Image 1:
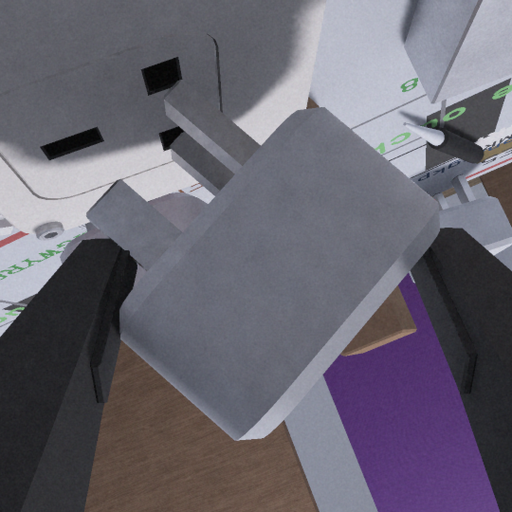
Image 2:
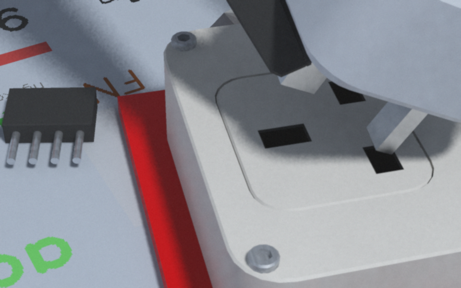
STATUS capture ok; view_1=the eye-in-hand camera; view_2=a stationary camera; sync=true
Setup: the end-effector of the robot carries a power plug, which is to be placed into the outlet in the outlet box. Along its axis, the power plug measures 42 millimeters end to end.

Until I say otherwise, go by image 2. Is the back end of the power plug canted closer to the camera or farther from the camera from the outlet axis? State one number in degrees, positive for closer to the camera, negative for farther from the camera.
-5
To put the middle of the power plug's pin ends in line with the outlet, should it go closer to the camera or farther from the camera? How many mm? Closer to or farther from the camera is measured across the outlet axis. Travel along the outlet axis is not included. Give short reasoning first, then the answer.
Image 2: leading end at (324,93), outlet at (320,130)
Image 1: leading end at (134,164), outlet at (116,128)
Let g be the gap along the axis, d the offset away from image 2's camera, and s the offset to the right in image 2
s ≈ 0.1 mm
In image 2 it looks 7.5 mm out along the axis: 0.77 g + 0.64 d = 7.5
In image 1 it looks 6.2 mm out along the axis: 0.89 g - 0.42 d + 0.15 s = 6.2
Solving: g = 8.0 mm, d = 2.1 mm
Answer: Closer, 2.1 mm
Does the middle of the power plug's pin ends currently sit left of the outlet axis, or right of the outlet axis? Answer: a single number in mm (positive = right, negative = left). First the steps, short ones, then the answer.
Leading end at (324,93), outlet at (320,130)
Gap along the axis ≈ 7.9 mm
Pushed straight in, it lands at (321,123)
Its miss has a component of 0.6 px right
Scale that way ≈ 4.92 px/mm
Offset = 0.6 / 4.92 = 0.1 mm
Answer: +0.1
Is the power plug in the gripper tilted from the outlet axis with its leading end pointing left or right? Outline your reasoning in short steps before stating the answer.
Leading end at (324,93)
20 mm back along its center line: (381,19)
If it were straight, that would be at (331,8)
The difference has a component of 51.6 px right
At about 5.35 px/mm, that's 51.6 / 5.35 = 9.6 mm
Its back end leans asin(9.6 / 20) = 29° that way, so its leading end points left
Answer: Left
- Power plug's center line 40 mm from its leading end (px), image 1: (325,329)
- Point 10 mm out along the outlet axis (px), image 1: (135,182)
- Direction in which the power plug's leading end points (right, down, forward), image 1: [-0.75, -0.65, 0.06]
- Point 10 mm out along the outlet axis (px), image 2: (323,91)
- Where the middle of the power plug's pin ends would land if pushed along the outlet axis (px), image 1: (119,121)
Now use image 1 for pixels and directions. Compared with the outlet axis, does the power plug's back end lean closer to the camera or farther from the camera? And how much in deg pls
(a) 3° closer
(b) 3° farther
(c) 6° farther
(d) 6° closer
c
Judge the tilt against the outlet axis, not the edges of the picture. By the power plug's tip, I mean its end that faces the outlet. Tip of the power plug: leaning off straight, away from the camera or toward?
Toward
